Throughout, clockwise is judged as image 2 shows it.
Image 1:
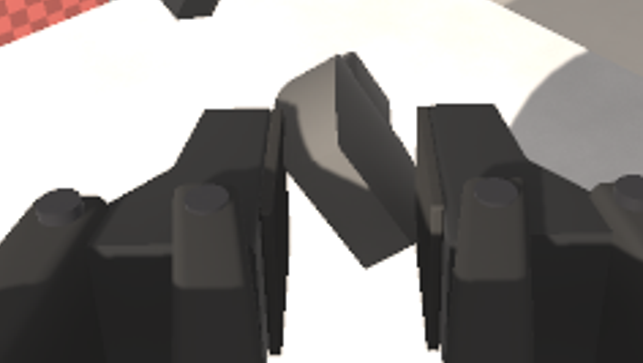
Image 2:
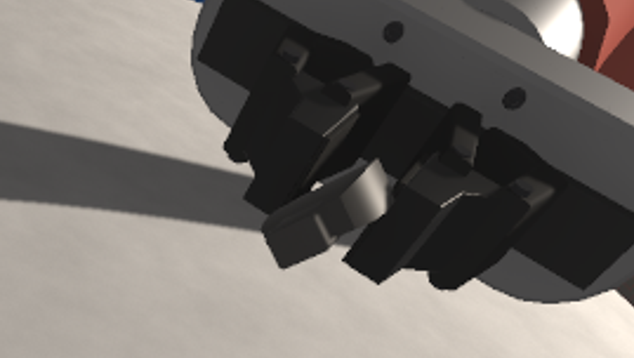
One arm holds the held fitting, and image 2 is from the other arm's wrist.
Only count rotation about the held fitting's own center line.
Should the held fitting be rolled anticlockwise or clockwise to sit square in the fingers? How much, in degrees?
Anticlockwise, 31°

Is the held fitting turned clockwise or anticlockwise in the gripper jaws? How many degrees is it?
Clockwise, 31°
